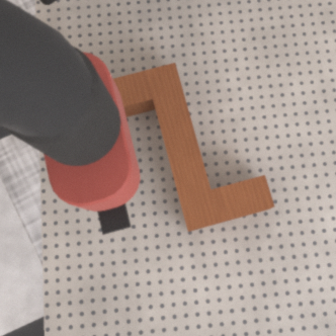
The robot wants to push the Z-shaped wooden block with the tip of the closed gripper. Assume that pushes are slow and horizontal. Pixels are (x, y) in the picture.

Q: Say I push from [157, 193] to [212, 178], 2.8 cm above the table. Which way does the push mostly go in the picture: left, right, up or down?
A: right

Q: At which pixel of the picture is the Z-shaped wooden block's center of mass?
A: [181, 147]

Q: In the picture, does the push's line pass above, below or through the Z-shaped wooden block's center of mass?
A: Below it

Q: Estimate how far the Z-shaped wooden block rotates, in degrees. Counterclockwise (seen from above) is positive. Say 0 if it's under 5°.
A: 23
